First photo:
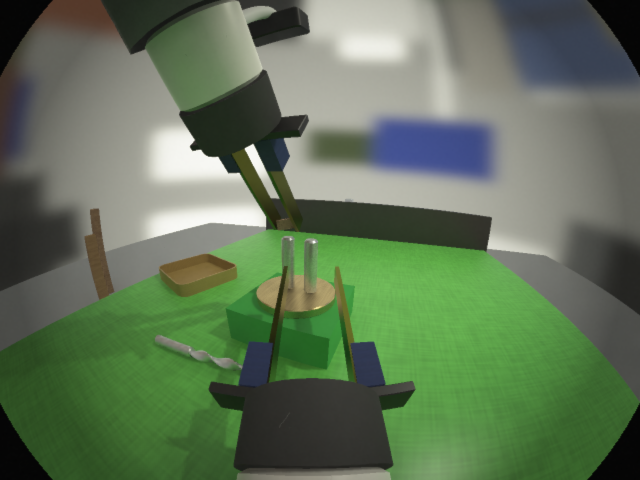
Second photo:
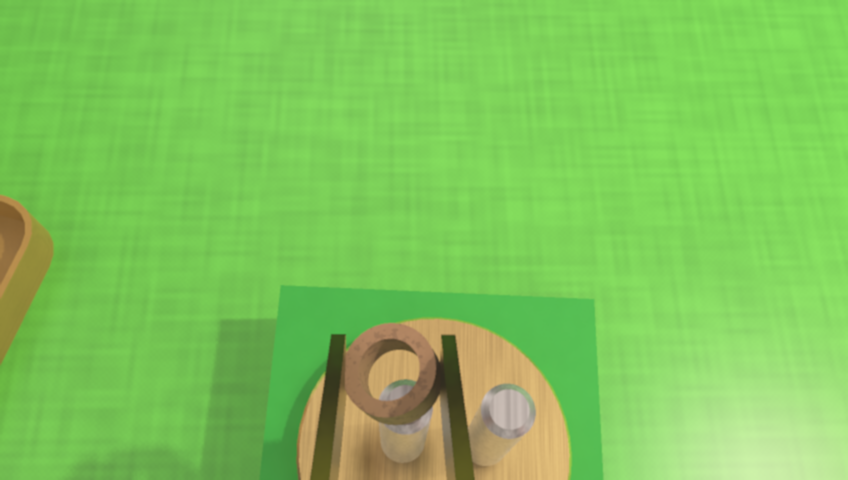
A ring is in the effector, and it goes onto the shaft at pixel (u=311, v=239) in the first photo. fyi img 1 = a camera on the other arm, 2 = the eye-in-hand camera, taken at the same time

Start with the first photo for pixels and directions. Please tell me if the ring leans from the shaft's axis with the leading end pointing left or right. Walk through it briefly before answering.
Leading end at [288, 228]
10 mm back along its center line: [286, 219]
If it were straight, that would be at [288, 219]
The difference has a component of 1.8 px left
At about 0.93 px/mm, that's 1.8 / 0.93 = 1.9 mm
Its back end leans asin(1.9 / 10) = 11° that way, so its leading end points right
=> right
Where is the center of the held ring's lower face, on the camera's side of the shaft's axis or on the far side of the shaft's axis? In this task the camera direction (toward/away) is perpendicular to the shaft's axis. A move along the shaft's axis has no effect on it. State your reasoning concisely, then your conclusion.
The first photo: leading end at [288, 228], shaft at [311, 239]
The second photo: leading end at [397, 379], shaft at [509, 409]
Let g be the gap along the axis, d the offset away from the first photo's camera, and s the offset to the right in the first photo
s ≈ -24.4 mm
In the first photo it looks 11.8 mm out along the axis: 0.97 g + 0.24 d + 0.01 s = 11.8
In the second photo it looks -26.2 mm across the axis (right is positive): -0.86 d + 0.51 s = -26.2
Solving: g = 8.5 mm, d = 16.0 mm
=> far side
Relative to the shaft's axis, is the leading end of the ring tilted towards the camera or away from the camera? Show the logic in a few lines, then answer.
If it were straight, the ring would be seen about 79° from end-on
It's seen about 85° from end-on
Its back end leans 85 - 79 = 6° away from the camera, so its leading end points towards the camera
=> towards
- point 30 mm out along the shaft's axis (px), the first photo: [312, 210]
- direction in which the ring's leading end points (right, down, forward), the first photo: [0.17, 0.97, 0.16]
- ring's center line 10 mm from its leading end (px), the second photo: [388, 369]
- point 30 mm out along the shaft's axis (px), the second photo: [527, 383]
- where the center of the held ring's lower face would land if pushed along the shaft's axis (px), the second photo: [397, 386]
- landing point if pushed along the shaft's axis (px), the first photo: [288, 235]
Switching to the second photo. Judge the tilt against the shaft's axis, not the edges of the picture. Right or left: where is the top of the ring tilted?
left
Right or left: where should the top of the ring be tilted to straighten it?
right
